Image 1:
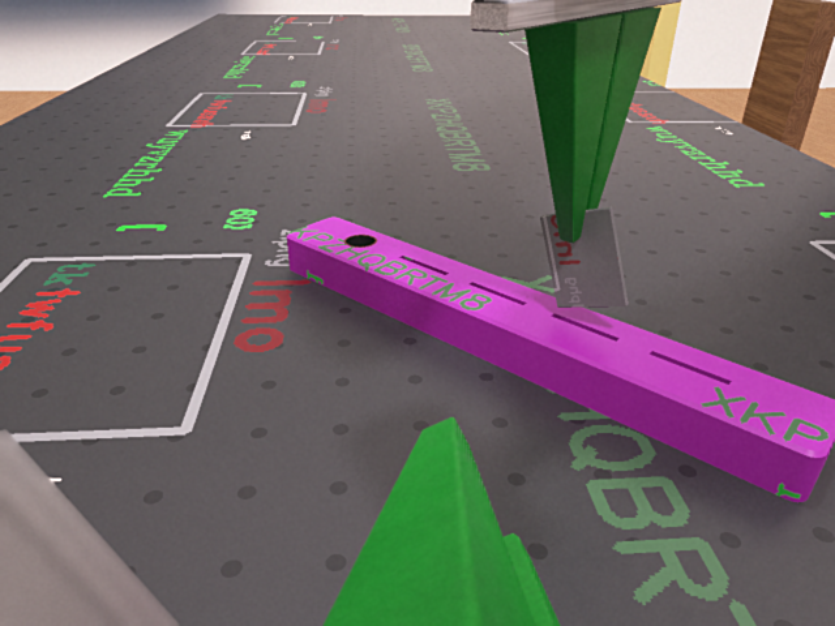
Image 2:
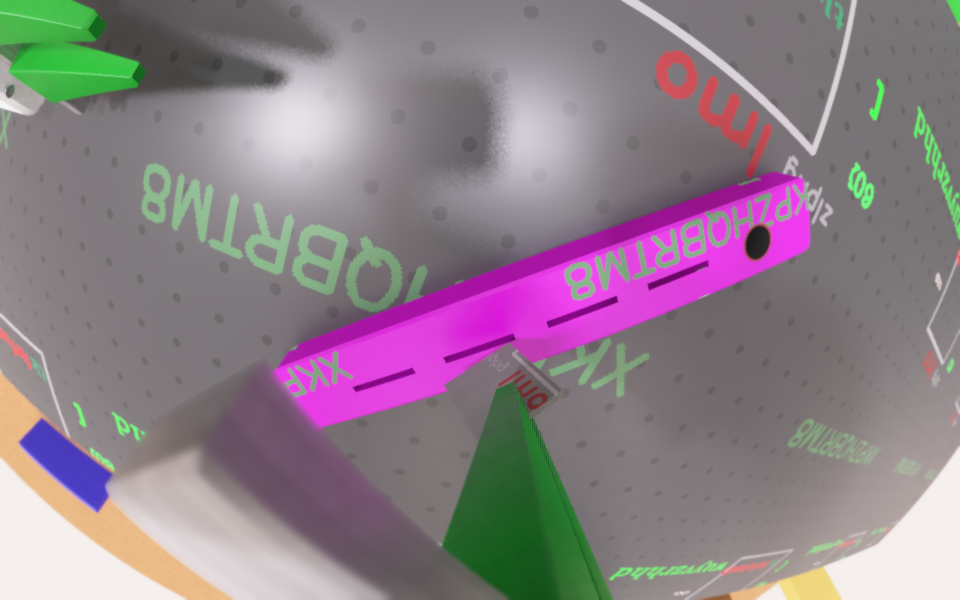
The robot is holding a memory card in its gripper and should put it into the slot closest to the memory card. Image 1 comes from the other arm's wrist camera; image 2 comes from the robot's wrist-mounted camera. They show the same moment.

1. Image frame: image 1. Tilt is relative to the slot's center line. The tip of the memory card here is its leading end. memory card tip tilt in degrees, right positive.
18

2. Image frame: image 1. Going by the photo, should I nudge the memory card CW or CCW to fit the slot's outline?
Nudge it 5° CW.

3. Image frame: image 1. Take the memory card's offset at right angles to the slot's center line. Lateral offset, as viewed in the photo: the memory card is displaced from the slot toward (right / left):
Right

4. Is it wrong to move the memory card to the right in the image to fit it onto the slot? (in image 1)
Yes

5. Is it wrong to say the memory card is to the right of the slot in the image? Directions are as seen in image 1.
No

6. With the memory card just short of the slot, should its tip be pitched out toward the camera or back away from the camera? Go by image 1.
Back away from the camera

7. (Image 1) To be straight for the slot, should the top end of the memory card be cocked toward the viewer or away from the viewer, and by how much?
Toward the viewer, 9°

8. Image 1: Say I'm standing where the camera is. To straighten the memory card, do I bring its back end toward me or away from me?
Toward
